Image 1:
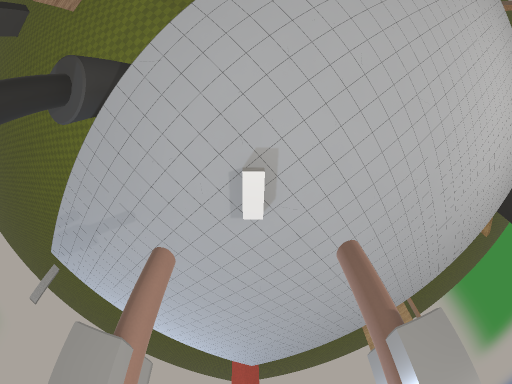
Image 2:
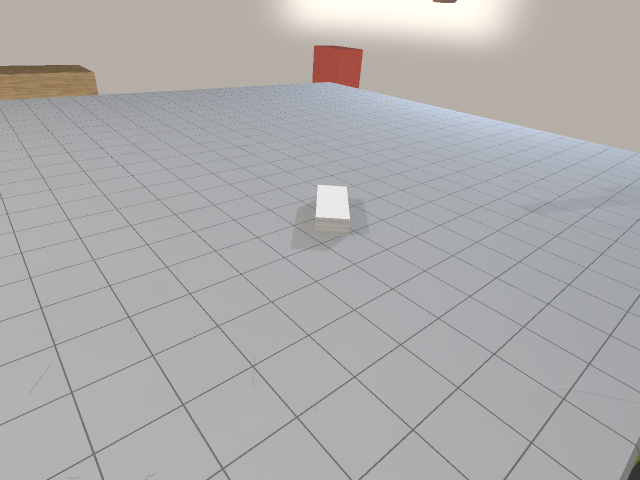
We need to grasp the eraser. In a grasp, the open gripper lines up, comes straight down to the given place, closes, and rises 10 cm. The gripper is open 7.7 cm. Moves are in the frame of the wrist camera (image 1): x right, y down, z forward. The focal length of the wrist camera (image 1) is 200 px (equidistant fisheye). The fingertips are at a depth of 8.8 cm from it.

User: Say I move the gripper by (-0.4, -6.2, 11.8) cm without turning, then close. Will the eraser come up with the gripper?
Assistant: No.

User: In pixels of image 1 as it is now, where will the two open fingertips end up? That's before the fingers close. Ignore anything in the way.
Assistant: (215, 162) and (289, 159)
